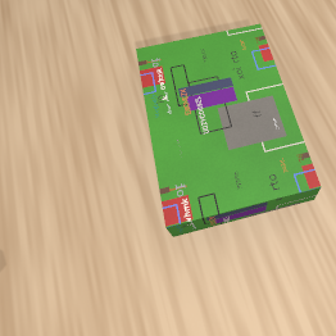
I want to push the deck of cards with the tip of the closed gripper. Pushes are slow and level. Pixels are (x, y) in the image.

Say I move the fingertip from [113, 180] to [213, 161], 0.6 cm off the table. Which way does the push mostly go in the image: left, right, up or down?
right

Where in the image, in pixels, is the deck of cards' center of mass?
[220, 120]

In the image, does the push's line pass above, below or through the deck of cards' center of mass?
Below it

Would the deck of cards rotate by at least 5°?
Yes
